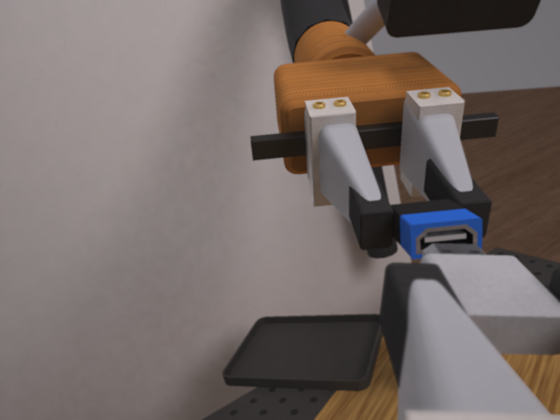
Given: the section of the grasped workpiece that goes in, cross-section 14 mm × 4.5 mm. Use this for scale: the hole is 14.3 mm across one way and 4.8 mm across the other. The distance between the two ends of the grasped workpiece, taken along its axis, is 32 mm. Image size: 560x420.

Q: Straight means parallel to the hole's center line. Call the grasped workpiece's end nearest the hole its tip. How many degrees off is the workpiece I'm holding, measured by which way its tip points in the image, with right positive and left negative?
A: 3°
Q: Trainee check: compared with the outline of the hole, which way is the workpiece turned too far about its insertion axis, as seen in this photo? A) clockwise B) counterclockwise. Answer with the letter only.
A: A
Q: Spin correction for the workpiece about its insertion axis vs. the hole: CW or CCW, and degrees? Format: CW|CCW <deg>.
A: CCW 7
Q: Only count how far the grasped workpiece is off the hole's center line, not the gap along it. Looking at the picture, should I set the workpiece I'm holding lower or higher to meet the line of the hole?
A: lower
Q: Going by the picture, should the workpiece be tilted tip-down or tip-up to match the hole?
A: tip-down
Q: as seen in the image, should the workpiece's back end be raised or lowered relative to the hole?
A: it should be raised.
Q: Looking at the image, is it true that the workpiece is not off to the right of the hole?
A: Yes
